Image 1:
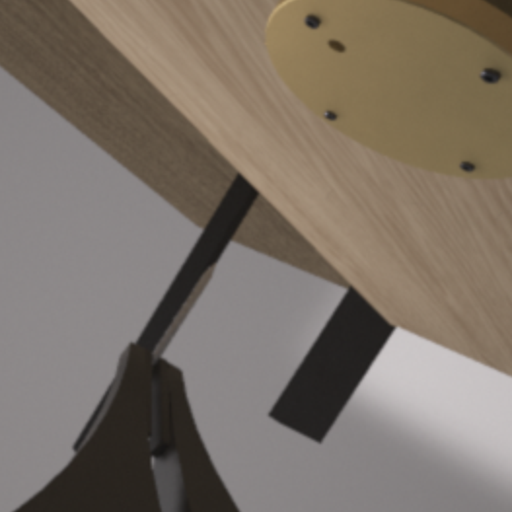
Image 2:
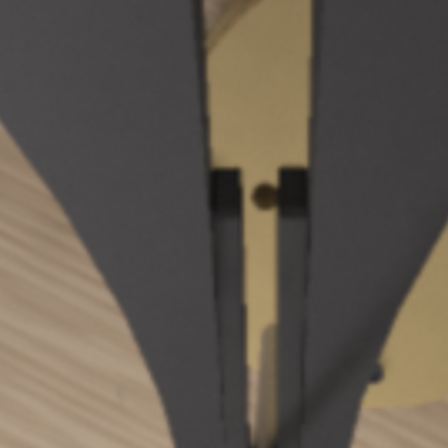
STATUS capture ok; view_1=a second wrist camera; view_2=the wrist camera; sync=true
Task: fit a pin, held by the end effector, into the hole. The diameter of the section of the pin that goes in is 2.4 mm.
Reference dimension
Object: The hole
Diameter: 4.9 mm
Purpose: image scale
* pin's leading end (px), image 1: [215, 263]
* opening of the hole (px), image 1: [336, 46]
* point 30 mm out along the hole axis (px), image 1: [272, 151]
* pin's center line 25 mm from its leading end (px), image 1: [162, 346]
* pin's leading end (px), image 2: [272, 323]
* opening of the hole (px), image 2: [265, 196]
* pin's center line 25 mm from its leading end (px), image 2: [265, 422]
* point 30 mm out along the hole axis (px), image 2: [264, 261]
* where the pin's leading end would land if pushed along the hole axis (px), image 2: [272, 170]
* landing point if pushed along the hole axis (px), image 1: [349, 44]
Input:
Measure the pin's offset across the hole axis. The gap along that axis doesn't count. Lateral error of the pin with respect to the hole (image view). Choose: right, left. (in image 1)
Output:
Right
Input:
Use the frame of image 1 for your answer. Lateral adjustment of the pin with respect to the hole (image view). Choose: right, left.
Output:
Left
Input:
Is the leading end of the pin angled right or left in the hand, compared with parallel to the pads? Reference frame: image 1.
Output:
right
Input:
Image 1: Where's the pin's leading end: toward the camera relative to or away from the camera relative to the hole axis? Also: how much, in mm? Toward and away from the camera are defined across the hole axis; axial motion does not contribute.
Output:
toward, 3.9 mm
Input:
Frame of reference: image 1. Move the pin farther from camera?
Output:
Yes
